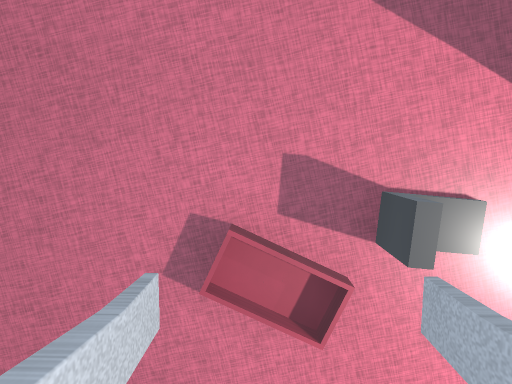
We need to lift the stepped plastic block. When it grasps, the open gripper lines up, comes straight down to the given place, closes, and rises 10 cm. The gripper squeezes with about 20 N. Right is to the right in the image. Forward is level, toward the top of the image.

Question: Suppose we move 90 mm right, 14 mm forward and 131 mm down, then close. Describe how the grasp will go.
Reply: It's held firmly, and lifts cleanly.
